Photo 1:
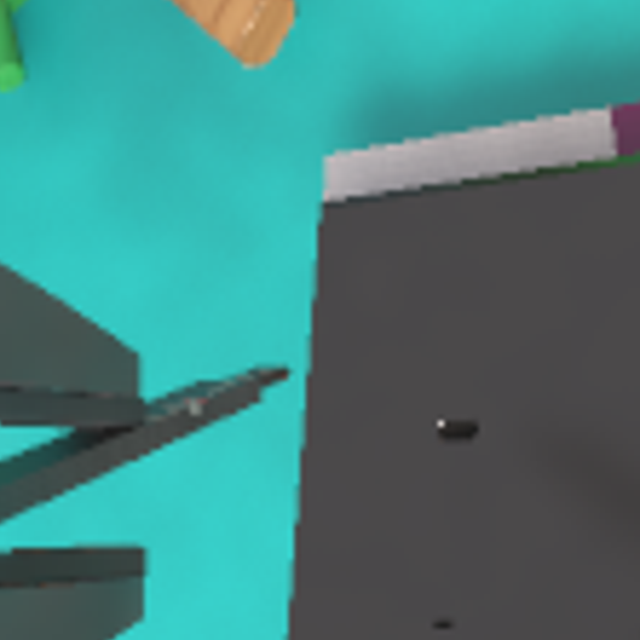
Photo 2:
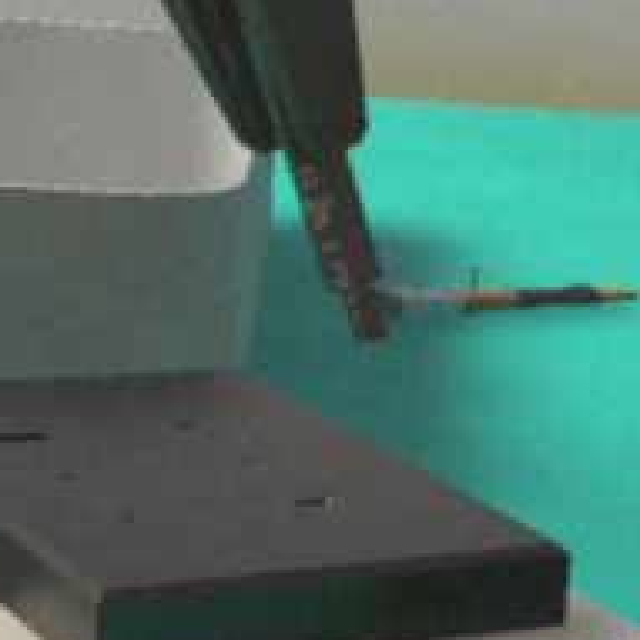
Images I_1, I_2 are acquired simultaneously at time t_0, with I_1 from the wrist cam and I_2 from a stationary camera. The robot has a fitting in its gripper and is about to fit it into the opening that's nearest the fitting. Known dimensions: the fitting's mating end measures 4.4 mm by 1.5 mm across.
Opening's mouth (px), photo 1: (456, 429)
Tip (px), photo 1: (271, 373)
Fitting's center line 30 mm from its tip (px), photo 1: (82, 454)
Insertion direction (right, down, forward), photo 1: [0.74, 0.13, 0.66]
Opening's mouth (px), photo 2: (313, 501)
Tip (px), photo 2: (373, 341)
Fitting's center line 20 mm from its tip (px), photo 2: (325, 186)
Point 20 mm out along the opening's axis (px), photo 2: (323, 344)
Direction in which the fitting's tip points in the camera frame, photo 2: [0.29, 0.95, -0.04]
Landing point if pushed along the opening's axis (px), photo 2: (362, 504)
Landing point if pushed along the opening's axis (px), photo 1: (415, 405)

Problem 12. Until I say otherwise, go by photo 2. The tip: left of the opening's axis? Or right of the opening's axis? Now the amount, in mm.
Right, 6.0 mm

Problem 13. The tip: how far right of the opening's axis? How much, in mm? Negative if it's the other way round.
+6.0

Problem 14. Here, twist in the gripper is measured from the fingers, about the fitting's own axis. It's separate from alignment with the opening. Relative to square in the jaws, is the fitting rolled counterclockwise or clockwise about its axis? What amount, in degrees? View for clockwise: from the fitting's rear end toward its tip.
Can't tell exactly from this view: probably between 9 deg clockwise and 22 deg counterclockwise. I'd look again from closer, or from another side.

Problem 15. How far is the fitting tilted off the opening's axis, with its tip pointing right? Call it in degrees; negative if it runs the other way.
+20

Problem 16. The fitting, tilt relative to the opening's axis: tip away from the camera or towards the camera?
Towards

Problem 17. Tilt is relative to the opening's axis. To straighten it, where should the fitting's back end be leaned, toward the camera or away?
It should be leaned toward the camera.

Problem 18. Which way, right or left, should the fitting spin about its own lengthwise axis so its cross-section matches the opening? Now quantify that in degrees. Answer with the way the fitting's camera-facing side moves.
Hard to tell from this view: probably between 24 deg left and 6 deg right. A closer look or another angle would help.
